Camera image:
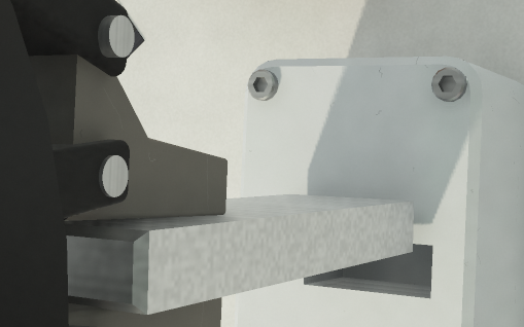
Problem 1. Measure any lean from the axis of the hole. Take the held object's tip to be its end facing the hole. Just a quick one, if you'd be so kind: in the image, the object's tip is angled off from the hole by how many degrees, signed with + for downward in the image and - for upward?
-2°
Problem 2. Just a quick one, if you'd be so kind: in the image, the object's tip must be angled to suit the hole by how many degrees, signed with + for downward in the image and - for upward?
+2°
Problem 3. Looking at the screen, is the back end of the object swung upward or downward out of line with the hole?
downward
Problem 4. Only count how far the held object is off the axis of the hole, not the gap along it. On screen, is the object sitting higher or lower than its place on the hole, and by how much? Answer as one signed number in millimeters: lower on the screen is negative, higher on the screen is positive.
+8.5 mm
